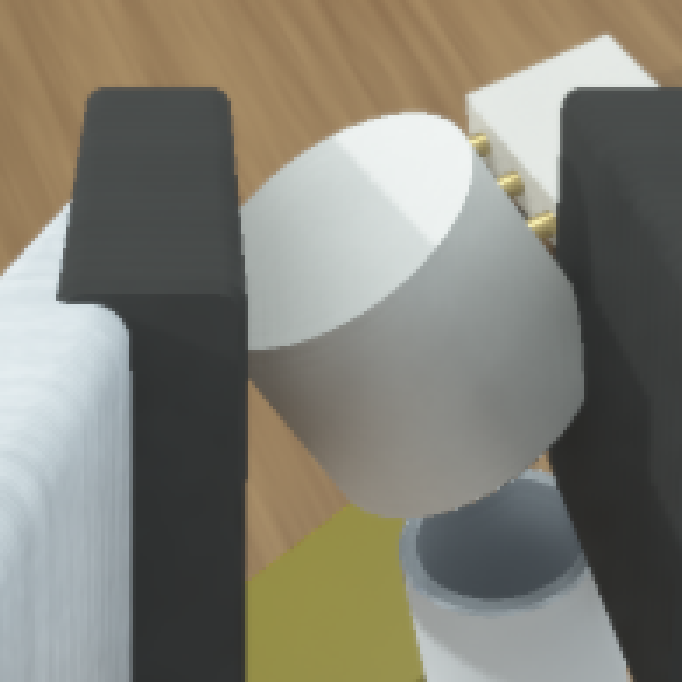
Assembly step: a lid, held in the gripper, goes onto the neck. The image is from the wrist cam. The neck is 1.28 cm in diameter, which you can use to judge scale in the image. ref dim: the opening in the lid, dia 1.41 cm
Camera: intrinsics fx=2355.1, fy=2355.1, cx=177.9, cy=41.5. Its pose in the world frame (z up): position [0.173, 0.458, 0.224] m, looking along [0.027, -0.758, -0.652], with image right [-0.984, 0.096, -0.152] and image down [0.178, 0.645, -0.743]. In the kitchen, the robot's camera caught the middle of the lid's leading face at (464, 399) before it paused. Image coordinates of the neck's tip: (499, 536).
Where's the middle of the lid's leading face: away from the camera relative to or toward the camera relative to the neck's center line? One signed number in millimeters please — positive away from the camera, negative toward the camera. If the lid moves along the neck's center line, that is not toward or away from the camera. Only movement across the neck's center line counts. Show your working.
Leading end at (464, 399), neck at (499, 536)
Gap along the axis ≈ 10.7 mm
Pushed straight on, it lands at (489, 526)
Its miss has a component of 11.3 px away from the camera
Scale that way ≈ 11.43 px/mm
Offset = 11.3 / 11.43 = 1.0 mm
Answer: 1.0
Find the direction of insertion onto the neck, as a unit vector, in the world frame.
[-0.05, 0.16, -0.99]
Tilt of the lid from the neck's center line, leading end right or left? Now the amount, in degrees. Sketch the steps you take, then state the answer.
Leading end at (464, 399)
10 mm back along its center line: (378, 287)
If it were straight, that would be at (439, 269)
The difference has a component of 63.2 px left
At about 17.2 px/mm, that's 63.2 / 17.2 = 3.7 mm
Its rear end leans asin(3.7 / 10) = 22° that way, so its leading end points right
Answer: Right, 22°
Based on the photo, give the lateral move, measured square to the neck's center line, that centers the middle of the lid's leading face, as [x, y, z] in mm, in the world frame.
[-0.4, 1.0, 0.2]
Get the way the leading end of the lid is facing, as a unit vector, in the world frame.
[-0.41, 0.20, -0.89]
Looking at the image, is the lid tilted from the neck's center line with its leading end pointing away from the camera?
No
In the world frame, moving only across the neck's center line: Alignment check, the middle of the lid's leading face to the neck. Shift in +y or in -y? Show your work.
Move right ≈ 0.5 mm, along [-1.00, 0.04, 0.05]
Move away from the camera ≈ -1.0 mm, along [-0.05, -0.99, -0.16]
y: 0.5 × 0.04 + -1.0 × -0.99 = 1.0 mm
Answer: +y
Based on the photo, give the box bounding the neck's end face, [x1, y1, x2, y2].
[397, 465, 602, 613]
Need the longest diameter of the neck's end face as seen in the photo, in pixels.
206 px
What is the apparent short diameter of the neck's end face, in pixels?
147 px
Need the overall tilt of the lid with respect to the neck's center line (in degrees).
22°
